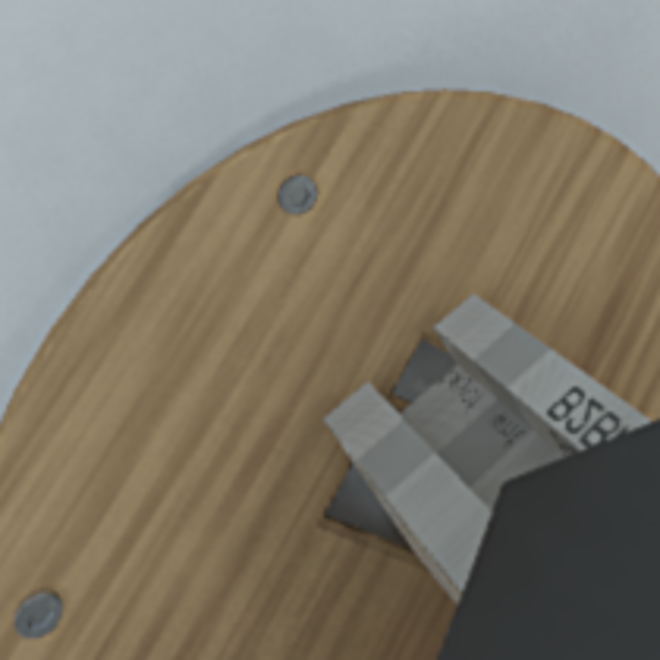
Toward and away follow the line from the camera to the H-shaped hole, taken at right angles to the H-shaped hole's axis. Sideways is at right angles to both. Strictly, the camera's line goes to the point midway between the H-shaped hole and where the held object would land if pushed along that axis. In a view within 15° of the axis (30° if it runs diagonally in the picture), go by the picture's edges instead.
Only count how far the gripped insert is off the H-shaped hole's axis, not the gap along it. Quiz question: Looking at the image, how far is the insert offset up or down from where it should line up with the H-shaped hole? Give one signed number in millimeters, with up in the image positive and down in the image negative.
+3.5 mm

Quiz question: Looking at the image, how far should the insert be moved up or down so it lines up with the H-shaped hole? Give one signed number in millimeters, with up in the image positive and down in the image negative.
-3.5 mm

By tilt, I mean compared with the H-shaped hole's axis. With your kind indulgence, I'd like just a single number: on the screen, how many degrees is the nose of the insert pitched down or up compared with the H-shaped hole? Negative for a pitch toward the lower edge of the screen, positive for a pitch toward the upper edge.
+3°

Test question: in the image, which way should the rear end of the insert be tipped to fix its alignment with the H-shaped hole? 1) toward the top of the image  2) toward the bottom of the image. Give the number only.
1

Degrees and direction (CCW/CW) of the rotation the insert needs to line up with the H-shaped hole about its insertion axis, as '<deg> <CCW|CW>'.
25 CCW

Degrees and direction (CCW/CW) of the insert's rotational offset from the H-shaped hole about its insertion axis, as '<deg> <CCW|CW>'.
25 CW

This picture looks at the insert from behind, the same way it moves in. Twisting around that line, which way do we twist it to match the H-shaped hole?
Counterclockwise.

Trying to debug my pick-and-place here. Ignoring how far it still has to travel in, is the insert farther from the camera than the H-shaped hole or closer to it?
Closer
